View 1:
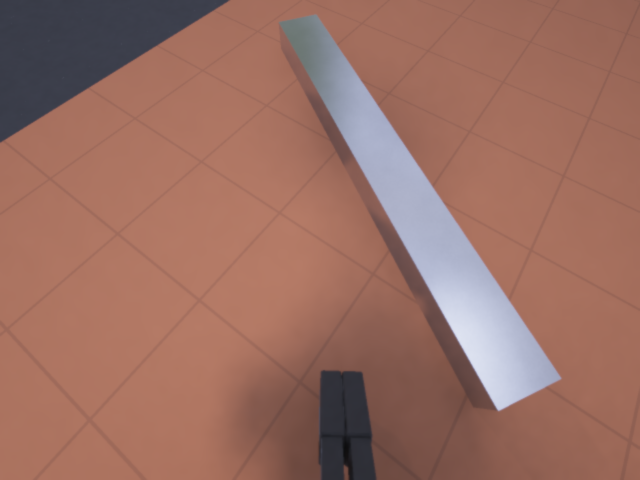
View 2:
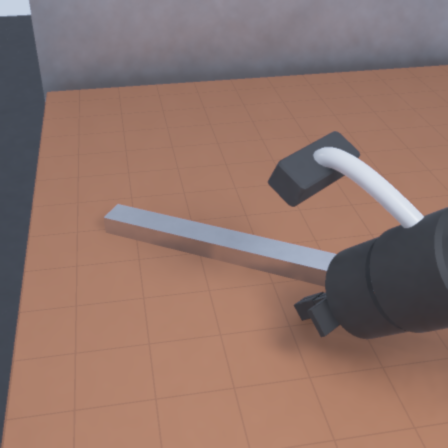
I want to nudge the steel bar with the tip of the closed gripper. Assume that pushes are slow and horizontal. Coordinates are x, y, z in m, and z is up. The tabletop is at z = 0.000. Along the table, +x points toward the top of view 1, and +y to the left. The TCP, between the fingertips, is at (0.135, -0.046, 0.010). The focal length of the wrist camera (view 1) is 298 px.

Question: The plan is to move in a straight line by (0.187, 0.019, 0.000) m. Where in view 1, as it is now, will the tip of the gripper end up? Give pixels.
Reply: (303, 70)

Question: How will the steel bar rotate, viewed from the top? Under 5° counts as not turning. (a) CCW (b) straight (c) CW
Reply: b

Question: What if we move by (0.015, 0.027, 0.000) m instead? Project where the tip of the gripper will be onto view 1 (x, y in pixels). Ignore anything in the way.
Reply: (271, 345)

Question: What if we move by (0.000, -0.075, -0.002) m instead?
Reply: (530, 385)
